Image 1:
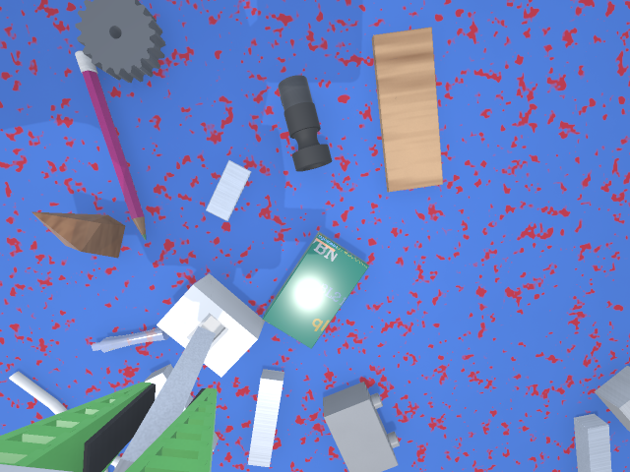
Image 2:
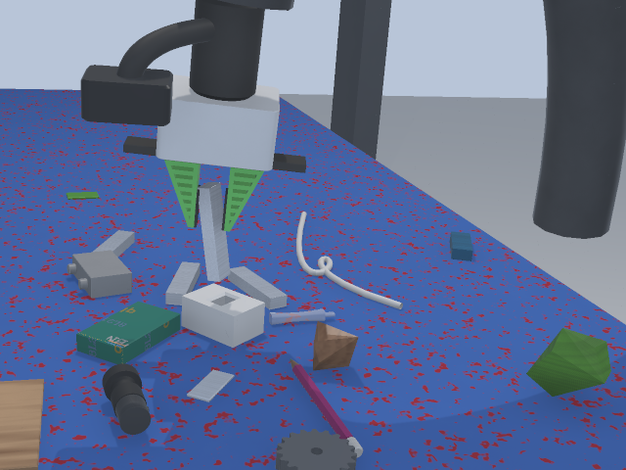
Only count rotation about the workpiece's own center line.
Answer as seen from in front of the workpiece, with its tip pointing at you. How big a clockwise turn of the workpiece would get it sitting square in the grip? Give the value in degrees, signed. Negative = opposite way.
27
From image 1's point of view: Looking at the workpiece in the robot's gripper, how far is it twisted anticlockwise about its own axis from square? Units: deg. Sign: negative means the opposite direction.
-27
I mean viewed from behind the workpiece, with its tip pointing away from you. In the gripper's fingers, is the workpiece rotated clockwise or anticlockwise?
clockwise
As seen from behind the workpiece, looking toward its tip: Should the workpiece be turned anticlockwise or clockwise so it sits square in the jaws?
anticlockwise
